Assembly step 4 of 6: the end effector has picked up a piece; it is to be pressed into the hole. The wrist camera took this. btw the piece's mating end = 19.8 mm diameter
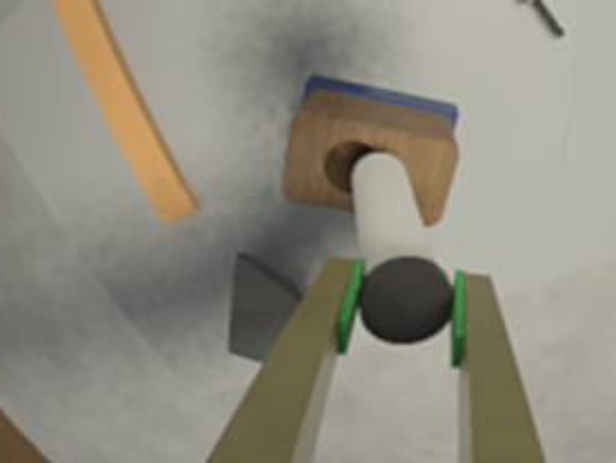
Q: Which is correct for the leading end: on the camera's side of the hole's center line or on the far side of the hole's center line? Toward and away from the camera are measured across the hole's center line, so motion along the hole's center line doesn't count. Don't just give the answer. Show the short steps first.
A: Leading end at (379, 177), hole at (352, 167)
Gap along the axis ≈ 17.3 mm
Pushed straight in, it lands at (381, 159)
Its miss has a component of 12.4 px towards the camera
Scale that way ≈ 2.32 px/mm
Offset = 12.4 / 2.32 = 5.3 mm
Answer: Camera's side
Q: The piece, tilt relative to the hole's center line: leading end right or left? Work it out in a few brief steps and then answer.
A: Leading end at (379, 177)
50 mm back along its center line: (394, 248)
If it were straight, that would be at (371, 247)
The difference has a component of 23.1 px right
At about 3.51 px/mm, that's 23.1 / 3.51 = 6.6 mm
Its rear end leans asin(6.6 / 50) = 8° that way, so its leading end points left
Answer: Left
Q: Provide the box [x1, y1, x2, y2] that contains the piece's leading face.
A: [354, 154, 402, 198]
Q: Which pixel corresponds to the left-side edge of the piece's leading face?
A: (355, 174)
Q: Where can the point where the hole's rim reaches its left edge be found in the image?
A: (324, 162)
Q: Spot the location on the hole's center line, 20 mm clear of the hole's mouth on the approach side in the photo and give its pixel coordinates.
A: (347, 188)
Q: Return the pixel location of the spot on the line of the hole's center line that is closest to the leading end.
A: (348, 185)
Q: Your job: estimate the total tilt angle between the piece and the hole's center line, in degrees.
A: 8
